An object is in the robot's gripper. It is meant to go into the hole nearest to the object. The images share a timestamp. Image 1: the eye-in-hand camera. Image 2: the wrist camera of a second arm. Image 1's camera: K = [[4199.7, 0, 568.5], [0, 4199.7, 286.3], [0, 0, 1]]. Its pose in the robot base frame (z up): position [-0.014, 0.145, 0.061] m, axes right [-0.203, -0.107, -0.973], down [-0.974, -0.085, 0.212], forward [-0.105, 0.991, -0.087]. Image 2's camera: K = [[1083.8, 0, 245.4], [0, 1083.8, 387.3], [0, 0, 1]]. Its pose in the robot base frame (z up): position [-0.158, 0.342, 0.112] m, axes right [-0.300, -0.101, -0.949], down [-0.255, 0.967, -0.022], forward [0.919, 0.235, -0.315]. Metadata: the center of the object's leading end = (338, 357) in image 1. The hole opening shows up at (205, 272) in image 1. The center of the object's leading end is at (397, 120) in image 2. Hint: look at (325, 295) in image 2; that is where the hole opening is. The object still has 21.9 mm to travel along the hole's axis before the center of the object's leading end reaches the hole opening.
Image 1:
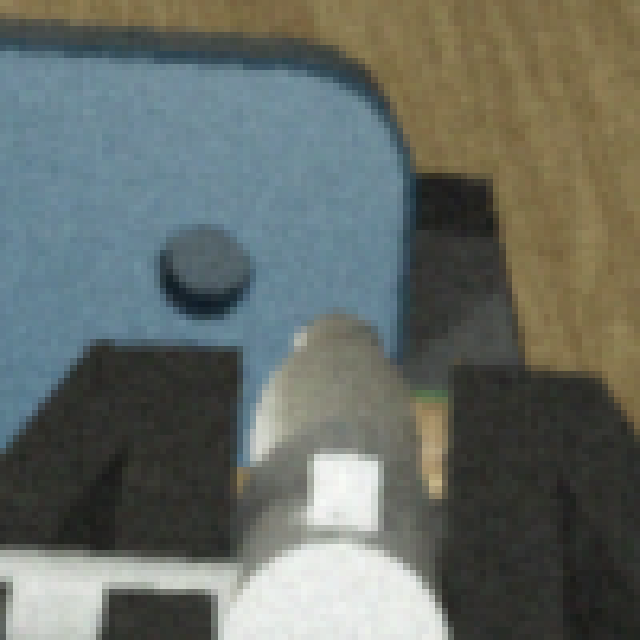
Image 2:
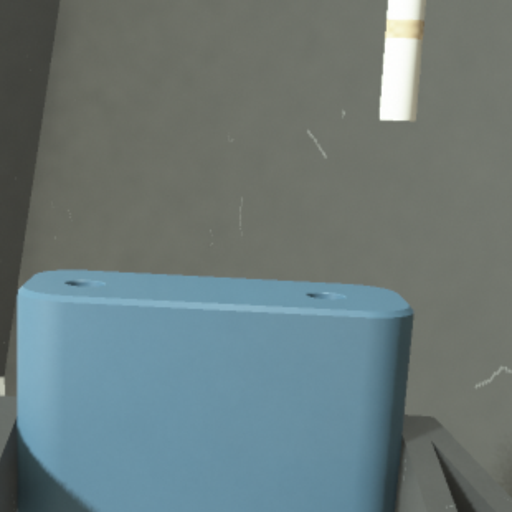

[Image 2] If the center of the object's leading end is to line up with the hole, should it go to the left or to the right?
left
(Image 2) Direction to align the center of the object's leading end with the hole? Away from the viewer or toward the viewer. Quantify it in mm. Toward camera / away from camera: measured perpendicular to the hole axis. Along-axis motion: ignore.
away, 0.6 mm
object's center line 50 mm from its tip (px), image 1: (336, 522)
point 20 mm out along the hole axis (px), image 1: (195, 311)
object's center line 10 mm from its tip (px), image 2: (404, 32)
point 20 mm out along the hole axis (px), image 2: (338, 132)
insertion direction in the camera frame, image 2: [-0.06, 0.97, 0.25]
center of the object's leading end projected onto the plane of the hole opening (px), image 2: (381, 300)
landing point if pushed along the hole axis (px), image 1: (335, 310)
